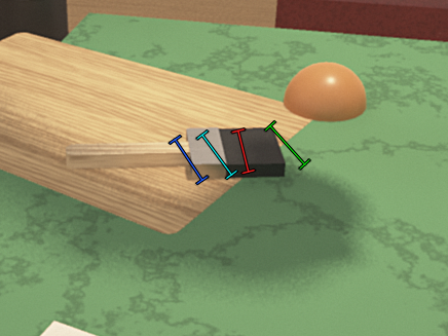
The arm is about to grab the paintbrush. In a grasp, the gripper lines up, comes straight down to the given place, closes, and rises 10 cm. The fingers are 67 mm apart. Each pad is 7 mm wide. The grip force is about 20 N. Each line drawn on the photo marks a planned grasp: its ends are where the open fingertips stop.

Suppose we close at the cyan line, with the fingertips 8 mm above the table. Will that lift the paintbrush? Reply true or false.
false
